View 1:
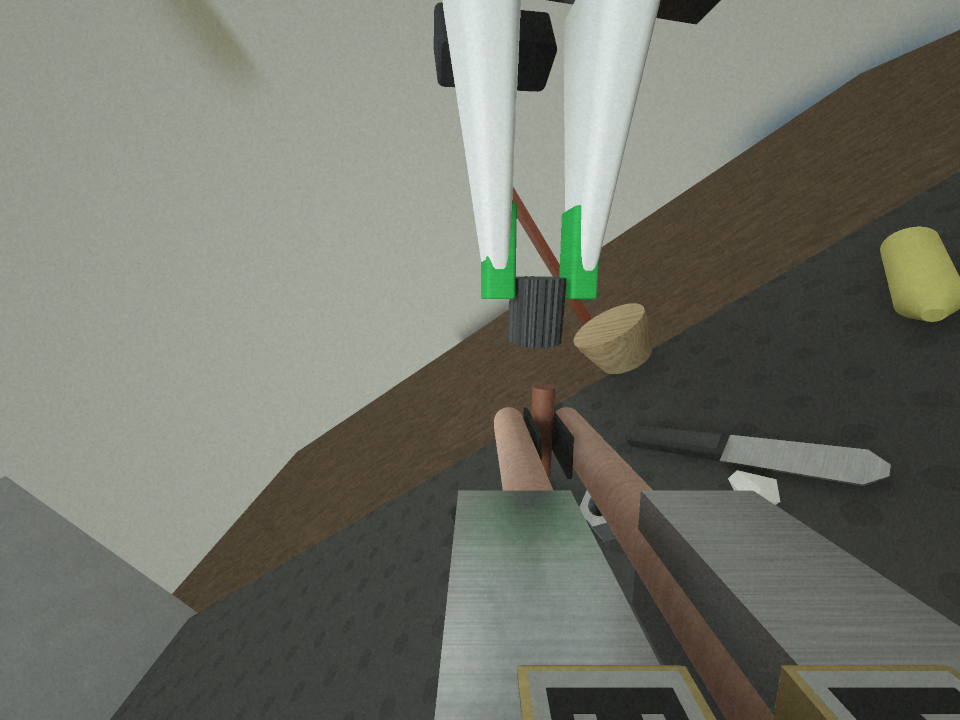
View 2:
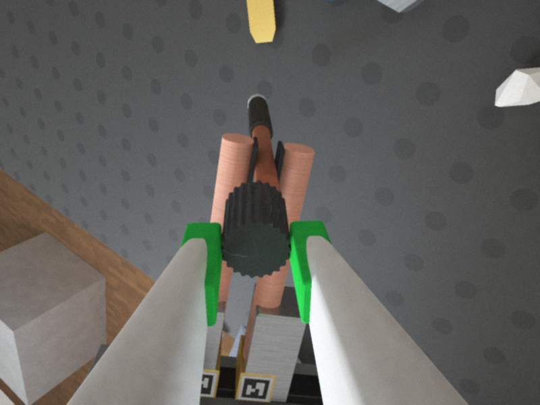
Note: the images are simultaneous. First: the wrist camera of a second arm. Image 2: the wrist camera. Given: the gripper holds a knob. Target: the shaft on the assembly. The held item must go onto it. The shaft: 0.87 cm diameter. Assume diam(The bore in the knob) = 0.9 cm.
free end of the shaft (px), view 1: (543, 386)
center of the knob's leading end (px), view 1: (534, 341)
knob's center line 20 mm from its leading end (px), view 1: (537, 287)
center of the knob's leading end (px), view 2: (255, 206)
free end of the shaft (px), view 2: (266, 185)
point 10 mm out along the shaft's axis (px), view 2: (268, 197)
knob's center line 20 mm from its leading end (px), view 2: (255, 243)
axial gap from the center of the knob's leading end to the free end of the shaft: 17.9 mm
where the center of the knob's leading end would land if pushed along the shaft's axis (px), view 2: (254, 184)
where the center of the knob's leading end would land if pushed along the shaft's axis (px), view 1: (532, 386)
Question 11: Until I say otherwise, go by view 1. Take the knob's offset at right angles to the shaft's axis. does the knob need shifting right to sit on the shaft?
yes
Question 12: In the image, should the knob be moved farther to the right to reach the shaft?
Yes
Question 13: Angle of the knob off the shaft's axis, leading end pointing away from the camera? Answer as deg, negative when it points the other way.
4.9
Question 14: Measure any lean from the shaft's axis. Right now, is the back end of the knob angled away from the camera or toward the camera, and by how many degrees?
Toward the camera, 4.9 degrees
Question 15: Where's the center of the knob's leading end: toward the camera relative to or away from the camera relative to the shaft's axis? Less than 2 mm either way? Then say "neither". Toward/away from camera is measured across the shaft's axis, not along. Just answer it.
neither
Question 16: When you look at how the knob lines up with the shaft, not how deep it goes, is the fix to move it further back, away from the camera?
Yes
